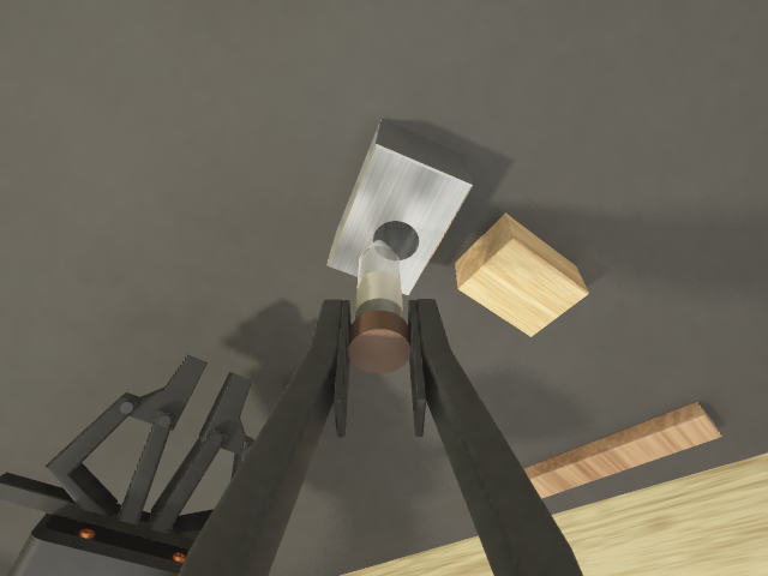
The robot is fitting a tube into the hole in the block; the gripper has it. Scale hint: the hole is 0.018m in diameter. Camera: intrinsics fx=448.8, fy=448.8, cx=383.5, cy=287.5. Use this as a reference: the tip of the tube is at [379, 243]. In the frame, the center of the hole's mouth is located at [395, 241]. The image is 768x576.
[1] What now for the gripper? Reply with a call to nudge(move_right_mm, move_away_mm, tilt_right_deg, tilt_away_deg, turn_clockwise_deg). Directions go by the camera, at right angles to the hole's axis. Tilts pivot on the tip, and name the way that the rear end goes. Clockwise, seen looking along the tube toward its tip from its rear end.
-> nudge(6.3, 0.1, -4, 0, 0)
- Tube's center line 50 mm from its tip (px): [379, 334]
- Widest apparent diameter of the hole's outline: 46 px
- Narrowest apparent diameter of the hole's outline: 40 px
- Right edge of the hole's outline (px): [418, 244]
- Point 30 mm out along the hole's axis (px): [391, 288]
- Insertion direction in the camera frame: [0.07, -0.60, 0.79]
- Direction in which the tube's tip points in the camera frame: [-0.01, -0.61, 0.79]
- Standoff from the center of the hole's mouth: 3.4 mm
